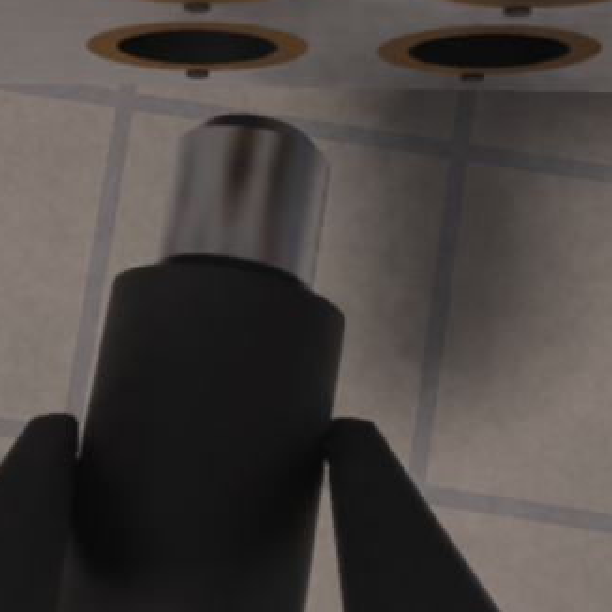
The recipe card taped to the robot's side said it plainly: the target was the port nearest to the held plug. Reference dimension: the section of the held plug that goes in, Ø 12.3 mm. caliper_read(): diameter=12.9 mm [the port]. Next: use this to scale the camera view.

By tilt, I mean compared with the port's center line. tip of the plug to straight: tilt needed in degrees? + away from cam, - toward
-12°

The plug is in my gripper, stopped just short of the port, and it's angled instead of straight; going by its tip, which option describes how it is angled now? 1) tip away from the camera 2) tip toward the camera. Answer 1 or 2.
1

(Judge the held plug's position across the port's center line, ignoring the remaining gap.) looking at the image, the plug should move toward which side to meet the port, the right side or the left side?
the left side

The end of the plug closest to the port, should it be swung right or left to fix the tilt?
It should be swung left.

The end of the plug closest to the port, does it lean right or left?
It leans right.
